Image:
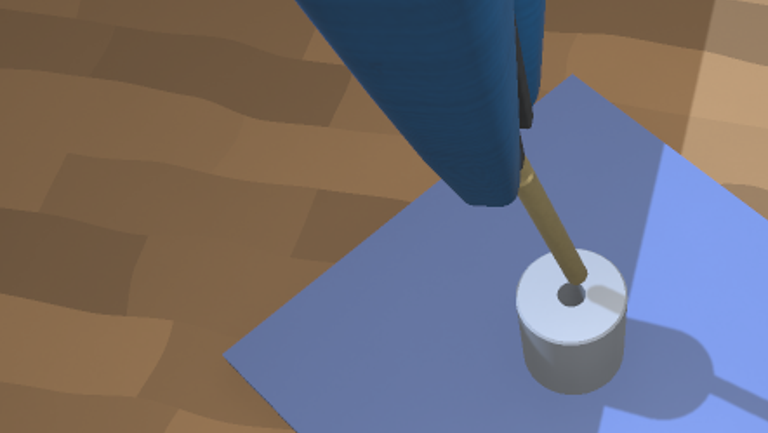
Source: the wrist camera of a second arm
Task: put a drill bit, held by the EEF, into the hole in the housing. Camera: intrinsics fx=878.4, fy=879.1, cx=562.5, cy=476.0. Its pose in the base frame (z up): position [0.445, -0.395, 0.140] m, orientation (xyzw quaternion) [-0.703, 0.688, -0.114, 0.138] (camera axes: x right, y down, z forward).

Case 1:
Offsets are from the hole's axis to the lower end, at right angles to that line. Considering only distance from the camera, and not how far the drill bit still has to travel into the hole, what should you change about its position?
Move it closer to the camera

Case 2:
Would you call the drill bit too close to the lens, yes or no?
No

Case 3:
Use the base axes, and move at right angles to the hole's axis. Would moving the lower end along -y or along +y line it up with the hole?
+y

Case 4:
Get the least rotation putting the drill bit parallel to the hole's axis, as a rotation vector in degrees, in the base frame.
[14, 5, 0]

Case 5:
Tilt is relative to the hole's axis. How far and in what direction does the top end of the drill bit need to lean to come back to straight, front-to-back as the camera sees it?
4° away from the camera

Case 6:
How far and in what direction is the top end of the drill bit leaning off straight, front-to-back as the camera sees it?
4° toward the camera

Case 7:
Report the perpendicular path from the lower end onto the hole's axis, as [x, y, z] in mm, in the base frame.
[-1.1, 1.0, 0.0]
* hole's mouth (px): (571, 294)
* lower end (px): (577, 276)
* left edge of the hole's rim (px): (557, 294)
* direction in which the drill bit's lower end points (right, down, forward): [0.28, 0.26, 0.92]
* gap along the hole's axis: 3 mm
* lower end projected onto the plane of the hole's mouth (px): (578, 288)
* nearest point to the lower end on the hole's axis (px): (571, 282)
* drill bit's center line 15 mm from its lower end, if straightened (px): (576, 214)
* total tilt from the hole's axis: 15°
